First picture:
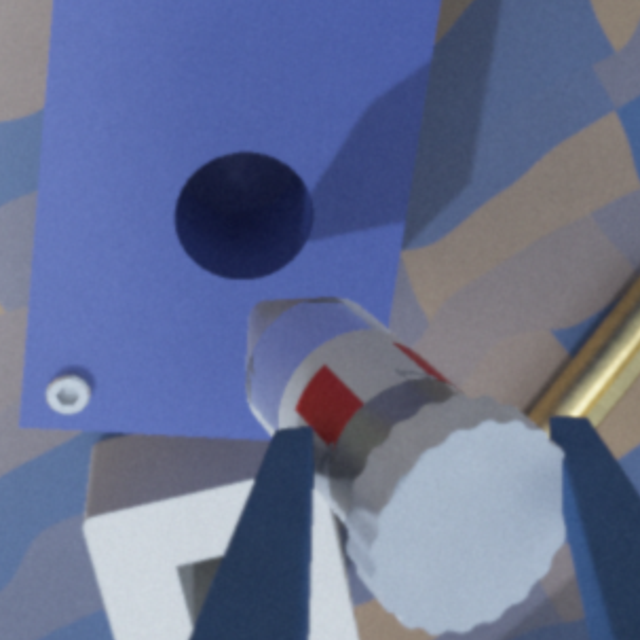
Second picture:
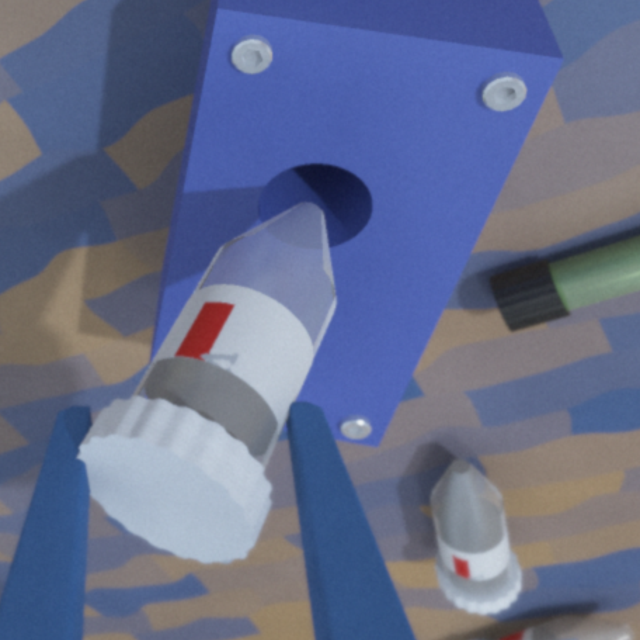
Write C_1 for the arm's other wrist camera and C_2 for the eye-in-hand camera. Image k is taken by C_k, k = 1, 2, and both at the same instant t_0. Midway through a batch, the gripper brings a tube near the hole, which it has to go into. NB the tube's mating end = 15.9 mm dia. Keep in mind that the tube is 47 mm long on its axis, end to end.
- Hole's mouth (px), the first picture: (244, 216)
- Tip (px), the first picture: (264, 316)
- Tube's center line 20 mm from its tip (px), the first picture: (339, 391)
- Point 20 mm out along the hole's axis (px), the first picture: (252, 291)
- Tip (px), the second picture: (309, 213)
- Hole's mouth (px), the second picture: (314, 207)
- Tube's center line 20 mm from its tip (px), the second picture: (256, 317)
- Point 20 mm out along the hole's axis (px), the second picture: (318, 305)
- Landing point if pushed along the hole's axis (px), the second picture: (307, 165)
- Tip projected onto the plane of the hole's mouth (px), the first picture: (259, 275)

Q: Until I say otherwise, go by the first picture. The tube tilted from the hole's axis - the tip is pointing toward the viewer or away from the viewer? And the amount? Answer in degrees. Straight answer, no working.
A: 1° away

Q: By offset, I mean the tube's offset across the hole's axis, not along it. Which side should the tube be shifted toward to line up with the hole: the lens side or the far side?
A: the lens side

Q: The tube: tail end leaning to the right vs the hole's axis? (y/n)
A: Yes

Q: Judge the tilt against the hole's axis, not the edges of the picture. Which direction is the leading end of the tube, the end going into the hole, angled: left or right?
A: left

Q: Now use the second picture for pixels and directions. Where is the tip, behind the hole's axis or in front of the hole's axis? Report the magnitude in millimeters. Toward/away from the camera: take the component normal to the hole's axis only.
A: 7.9 mm in front

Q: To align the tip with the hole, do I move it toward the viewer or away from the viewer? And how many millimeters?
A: 7.9 mm away
